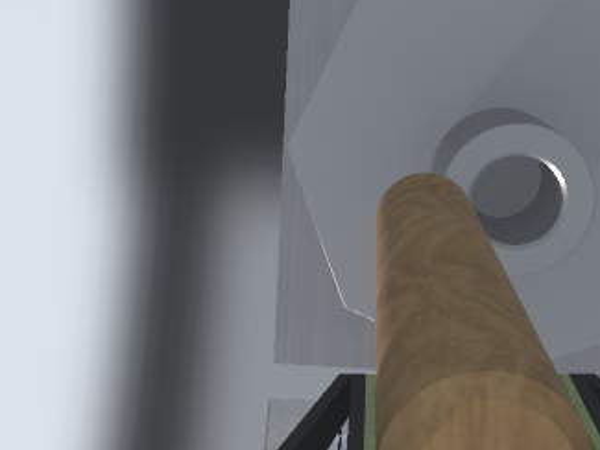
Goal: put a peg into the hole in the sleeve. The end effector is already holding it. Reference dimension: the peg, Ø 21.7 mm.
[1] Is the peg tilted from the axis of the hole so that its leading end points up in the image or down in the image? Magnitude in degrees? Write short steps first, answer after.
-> Leading end at (424, 218)
50 mm back along its center line: (440, 286)
If it were straight, that would be at (440, 290)
The difference has a component of 4.3 px up in the image
At about 5.65 px/mm, that's 4.3 / 5.65 = 0.8 mm
Its back end leans asin(0.8 / 50) = 1° that way, so its leading end points down in the image
Final answer: Down, 1 degree
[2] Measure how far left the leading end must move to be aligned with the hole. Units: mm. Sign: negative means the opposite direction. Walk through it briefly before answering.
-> Leading end at (424, 218), hole at (517, 201)
Gap along the axis ≈ 10.4 mm
Pushed straight in, it lands at (421, 207)
Its miss has a component of 95.6 px left
Scale that way ≈ 4.23 px/mm
Offset = 95.6 / 4.23 = 22.6 mm
Final answer: -22.6
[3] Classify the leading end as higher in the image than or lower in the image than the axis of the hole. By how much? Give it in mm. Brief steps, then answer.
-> Leading end at (424, 218), hole at (517, 201)
Gap along the axis ≈ 10.4 mm
Pushed straight in, it lands at (421, 207)
Its miss has a component of 6.0 px down in the image
Scale that way ≈ 4.12 px/mm
Offset = 6.0 / 4.12 = 1.5 mm
Final answer: Lower, 1.5 mm
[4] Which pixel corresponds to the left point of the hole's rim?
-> (471, 201)
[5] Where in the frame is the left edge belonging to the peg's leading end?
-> (384, 218)
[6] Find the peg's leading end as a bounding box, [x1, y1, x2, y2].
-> [385, 180, 462, 255]
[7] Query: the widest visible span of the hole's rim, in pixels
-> 94 px
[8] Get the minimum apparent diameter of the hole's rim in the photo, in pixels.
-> 89 px
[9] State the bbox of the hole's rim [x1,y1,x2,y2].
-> [471, 156, 563, 246]
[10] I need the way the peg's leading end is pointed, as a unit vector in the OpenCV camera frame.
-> [0.00, -0.23, 0.97]
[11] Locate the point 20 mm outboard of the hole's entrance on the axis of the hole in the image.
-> (532, 222)
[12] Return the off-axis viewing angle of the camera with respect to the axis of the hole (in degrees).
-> 16 degrees
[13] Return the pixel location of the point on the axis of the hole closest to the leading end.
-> (524, 212)
